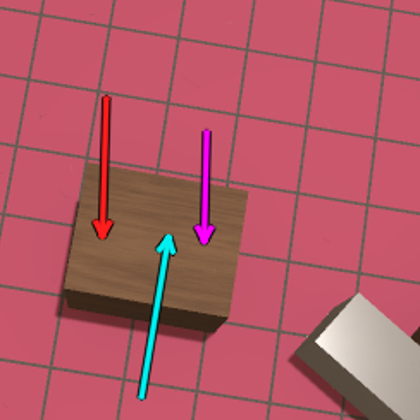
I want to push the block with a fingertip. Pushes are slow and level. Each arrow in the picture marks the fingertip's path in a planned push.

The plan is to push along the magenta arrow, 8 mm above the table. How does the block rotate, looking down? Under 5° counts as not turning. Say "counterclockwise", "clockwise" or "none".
clockwise
